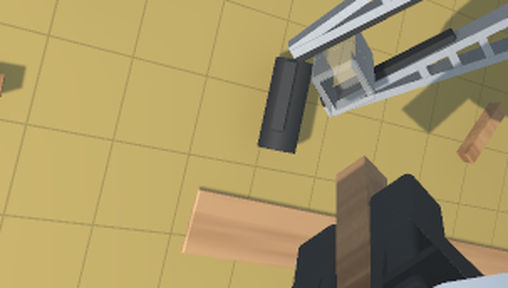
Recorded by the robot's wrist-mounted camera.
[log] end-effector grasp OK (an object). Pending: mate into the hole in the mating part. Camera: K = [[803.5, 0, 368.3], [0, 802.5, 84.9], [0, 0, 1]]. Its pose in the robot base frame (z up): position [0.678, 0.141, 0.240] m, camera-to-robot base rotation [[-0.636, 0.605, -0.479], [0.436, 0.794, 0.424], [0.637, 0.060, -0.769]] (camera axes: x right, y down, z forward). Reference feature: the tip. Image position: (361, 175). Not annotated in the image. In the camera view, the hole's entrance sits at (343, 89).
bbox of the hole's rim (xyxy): [319, 67, 367, 110]
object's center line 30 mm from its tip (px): (367, 279)
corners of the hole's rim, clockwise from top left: (319, 82), (351, 67), (367, 96), (336, 110)
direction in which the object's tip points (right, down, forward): [-0.04, -0.46, 0.89]
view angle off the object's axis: 34°
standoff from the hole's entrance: 27.9 mm
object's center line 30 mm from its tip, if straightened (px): (363, 274)
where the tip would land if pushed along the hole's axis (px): (360, 109)

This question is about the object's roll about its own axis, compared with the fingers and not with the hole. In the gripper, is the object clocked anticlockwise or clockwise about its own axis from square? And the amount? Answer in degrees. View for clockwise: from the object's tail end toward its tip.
0°

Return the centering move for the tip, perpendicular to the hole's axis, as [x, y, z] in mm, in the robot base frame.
[0.6, -6.2, -0.8]

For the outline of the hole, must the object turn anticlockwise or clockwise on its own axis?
clockwise

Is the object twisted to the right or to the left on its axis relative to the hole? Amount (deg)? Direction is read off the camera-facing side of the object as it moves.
left, 12°

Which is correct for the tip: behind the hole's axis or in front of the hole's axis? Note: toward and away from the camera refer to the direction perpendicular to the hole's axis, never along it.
behind

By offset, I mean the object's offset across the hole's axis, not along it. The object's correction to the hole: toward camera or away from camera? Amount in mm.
Toward camera, 5.1 mm.

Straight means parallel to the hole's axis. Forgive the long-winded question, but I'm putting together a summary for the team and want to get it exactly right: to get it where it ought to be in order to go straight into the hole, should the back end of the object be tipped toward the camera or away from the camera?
Toward

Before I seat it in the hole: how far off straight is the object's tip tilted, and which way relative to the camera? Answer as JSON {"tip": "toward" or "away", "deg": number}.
{"tip": "toward", "deg": 2}

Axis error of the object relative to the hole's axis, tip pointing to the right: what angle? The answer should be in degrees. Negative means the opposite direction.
-1

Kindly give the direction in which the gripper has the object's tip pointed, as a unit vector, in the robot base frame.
[-0.68, -0.01, -0.73]

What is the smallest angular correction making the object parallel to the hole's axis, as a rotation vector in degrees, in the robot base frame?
[2, 0, -2]

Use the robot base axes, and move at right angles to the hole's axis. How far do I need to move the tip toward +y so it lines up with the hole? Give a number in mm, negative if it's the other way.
-6.2

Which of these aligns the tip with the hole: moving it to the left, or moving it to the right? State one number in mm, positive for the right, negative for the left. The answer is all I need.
-3.7

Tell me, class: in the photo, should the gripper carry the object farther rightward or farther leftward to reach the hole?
It should carry it farther leftward.
